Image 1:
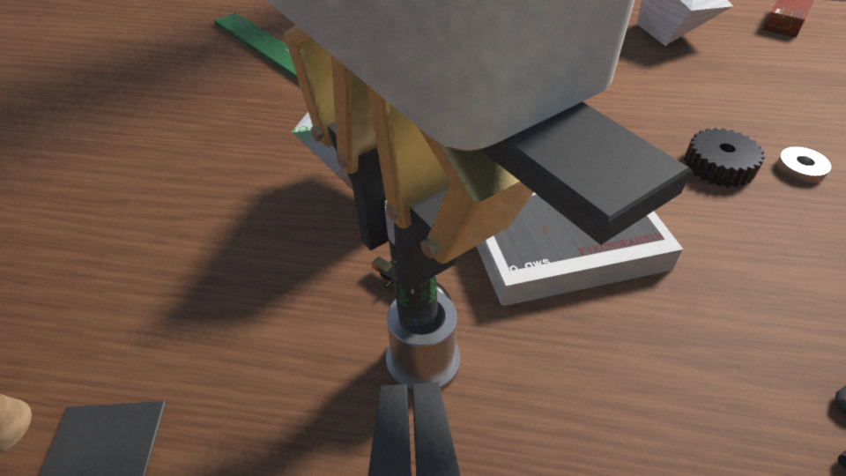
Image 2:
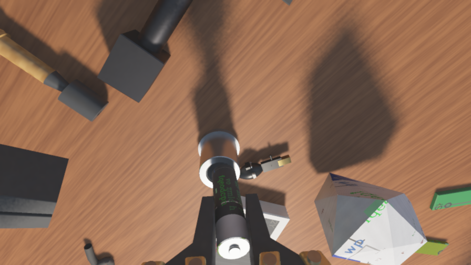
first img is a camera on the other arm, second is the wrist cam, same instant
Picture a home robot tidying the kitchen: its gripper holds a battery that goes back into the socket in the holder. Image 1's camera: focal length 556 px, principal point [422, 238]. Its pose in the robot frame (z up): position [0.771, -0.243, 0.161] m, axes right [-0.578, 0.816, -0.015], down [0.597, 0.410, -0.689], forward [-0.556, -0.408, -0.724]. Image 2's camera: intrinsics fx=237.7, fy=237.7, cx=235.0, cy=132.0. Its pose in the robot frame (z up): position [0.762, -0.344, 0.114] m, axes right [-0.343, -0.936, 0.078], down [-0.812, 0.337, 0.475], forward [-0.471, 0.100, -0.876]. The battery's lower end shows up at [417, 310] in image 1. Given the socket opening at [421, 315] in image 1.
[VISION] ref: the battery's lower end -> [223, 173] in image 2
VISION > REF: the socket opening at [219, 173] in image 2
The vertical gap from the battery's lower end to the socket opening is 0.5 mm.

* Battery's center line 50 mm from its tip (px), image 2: [234, 248]

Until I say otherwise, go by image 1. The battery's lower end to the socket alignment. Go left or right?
Right

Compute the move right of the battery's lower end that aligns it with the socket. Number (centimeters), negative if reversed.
0.15
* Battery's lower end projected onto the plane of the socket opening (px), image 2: [223, 173]
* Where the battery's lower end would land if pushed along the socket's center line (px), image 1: [417, 311]
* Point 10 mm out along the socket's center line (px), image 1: [421, 298]

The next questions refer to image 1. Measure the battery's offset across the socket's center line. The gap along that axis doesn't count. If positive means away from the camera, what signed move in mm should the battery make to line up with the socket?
-1.9 mm
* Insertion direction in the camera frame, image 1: [0.02, 0.69, 0.72]
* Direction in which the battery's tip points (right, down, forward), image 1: [0.05, 0.72, 0.69]
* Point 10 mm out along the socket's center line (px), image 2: [220, 184]

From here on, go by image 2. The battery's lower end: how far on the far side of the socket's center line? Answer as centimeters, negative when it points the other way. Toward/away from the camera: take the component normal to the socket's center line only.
-0.02
